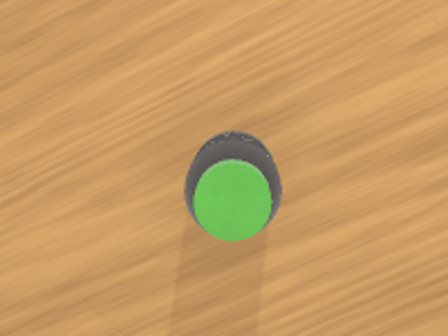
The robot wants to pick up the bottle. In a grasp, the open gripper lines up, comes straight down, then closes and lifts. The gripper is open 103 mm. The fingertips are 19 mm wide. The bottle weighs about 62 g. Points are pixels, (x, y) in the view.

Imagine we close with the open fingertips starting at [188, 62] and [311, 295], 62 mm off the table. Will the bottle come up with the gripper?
Yes
